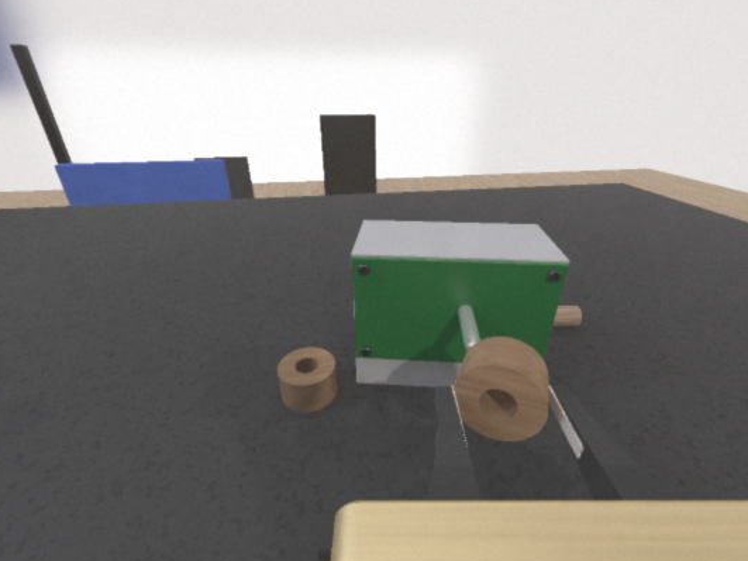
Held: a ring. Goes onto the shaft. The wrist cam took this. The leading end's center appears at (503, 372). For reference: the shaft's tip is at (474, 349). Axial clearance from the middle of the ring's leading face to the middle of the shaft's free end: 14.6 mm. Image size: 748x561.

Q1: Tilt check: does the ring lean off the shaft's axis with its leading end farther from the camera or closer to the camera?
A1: farther
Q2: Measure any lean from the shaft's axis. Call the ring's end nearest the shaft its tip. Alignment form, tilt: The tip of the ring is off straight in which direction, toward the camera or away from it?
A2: The tip is off straight by 11° away from the camera.
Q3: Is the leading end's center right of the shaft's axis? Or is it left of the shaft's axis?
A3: right
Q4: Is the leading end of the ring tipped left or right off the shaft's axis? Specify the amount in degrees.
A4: right, 16°
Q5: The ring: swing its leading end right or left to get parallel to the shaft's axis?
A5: left
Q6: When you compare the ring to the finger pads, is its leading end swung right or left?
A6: right
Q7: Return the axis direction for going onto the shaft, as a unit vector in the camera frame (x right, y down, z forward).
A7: [0.08, -0.47, 0.88]
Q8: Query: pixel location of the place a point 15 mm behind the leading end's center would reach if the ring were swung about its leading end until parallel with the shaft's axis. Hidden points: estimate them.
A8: (514, 403)
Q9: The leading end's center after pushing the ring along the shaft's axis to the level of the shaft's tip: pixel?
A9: (496, 346)
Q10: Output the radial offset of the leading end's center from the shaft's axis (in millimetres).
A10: 9 mm
